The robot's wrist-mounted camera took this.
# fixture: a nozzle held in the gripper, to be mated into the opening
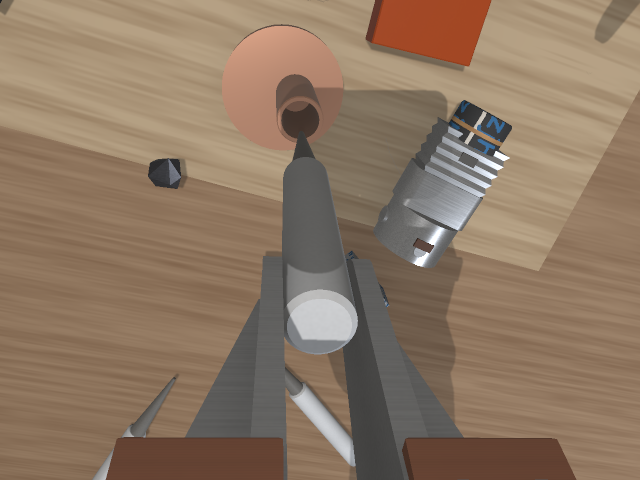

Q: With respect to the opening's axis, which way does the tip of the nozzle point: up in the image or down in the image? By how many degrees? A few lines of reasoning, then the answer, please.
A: Tip at x=301, y=133
50 mm back along its center line: x=305, y=181
If it were straight, that would be at x=310, y=181
The difference has a component of 0.0 px up in the image
At about 3.59 px/mm, that's 0.0 / 3.59 = 0.0 mm
Its rear end leans asin(0.0 / 50) = 0° that way
Answer: 0°
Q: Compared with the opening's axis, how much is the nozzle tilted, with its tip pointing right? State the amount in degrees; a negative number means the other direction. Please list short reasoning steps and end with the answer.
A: Tip at x=301, y=133
50 mm back along its center line: x=305, y=181
If it were straight, that would be at x=310, y=181
The difference has a component of 4.4 px left
At about 3.76 px/mm, that's 4.4 / 3.76 = 1.2 mm
Its rear end leans asin(1.2 / 50) = 1° that way, so its tip points right
Answer: 1
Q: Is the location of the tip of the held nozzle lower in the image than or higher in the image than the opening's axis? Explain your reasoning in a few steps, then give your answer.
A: Tip at x=301, y=133, opening at x=300, y=120
Gap along the axis ≈ 10.3 mm
Pushed straight in, it lands at x=300, y=126
Its miss has a component of 6.1 px down in the image
Scale that way ≈ 2.74 px/mm
Offset = 6.1 / 2.74 = 2.2 mm
Answer: Lower
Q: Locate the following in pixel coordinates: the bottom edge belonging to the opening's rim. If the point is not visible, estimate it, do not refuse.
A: x=300, y=139
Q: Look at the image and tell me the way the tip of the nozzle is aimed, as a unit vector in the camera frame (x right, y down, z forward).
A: [-0.04, -0.44, 0.90]
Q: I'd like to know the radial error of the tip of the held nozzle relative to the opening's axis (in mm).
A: 2.2
